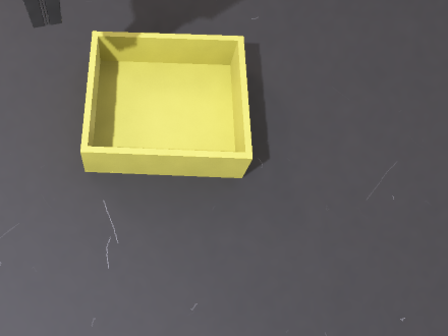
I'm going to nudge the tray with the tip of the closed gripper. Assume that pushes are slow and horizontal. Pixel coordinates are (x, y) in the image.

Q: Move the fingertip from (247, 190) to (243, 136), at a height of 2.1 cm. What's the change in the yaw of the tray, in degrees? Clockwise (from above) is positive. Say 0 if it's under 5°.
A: -17
